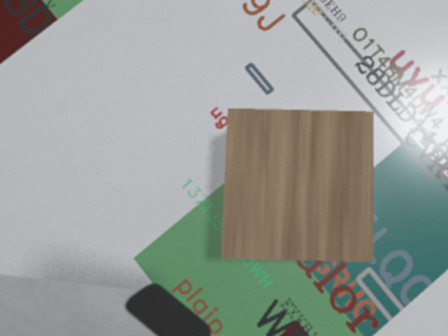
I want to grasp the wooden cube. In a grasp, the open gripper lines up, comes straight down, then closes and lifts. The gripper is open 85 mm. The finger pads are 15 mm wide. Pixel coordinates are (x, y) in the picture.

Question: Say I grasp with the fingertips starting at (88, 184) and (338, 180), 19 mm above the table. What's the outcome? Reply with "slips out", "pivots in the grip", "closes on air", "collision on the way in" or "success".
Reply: collision on the way in
